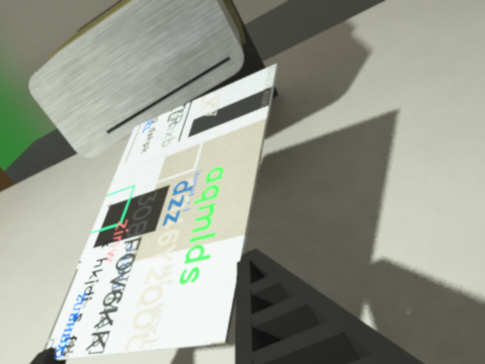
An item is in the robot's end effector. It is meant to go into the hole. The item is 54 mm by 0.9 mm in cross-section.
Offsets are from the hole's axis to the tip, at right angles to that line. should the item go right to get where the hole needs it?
no
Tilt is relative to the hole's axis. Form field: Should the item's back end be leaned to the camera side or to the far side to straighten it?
The back end should be leaned 21.8° to the camera side.
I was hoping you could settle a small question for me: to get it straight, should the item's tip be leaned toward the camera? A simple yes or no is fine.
No
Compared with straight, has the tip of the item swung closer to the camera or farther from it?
closer
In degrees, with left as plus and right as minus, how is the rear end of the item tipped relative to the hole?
+6.1°
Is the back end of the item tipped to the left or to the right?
left
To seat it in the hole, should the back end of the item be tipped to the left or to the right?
right
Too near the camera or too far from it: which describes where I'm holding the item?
Too near the camera.
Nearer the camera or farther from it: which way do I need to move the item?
Farther from it.
